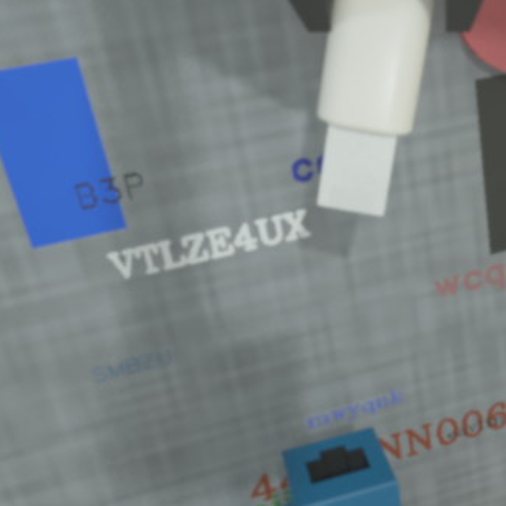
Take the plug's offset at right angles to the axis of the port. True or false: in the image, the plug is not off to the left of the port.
True
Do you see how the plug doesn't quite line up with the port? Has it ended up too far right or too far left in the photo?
It's ended up too far right.
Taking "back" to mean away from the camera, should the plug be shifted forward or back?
forward
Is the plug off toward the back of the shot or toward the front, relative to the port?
Toward the back
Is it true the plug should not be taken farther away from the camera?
Yes
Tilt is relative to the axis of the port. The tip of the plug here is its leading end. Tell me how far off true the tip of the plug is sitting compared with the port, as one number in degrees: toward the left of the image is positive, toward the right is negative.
16°
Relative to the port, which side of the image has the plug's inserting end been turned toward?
Left
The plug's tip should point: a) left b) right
b
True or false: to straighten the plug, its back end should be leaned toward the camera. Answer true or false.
true
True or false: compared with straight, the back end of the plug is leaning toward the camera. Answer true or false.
false
